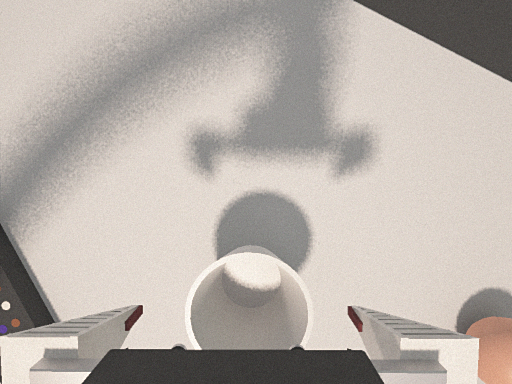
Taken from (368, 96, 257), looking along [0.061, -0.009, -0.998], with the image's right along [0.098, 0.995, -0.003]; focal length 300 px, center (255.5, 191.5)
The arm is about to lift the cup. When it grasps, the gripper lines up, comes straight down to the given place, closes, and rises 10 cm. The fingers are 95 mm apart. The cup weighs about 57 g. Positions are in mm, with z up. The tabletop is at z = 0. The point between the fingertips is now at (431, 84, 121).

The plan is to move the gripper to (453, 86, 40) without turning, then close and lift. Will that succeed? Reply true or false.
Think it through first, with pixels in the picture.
Open fingertips: (190, 288) and (318, 289)
Their height above the table: 40 mm
Way in: clear.
The fingers overlap it by 31 mm from their tips.
Width at the pads: 78 mm
Once gripped, the pads press on it head-on.
Weight: about 57 g
Center of mass: (250, 292), 6 mm horizontally from the middle of where it's gripped
The pads can hold that.
Answer: true

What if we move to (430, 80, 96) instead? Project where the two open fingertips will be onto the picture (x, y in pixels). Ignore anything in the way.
(151, 287) and (324, 288)

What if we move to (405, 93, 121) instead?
(153, 253) and (360, 253)

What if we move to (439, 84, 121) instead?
(145, 325) and (348, 326)

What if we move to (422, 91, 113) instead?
(159, 283) and (353, 284)
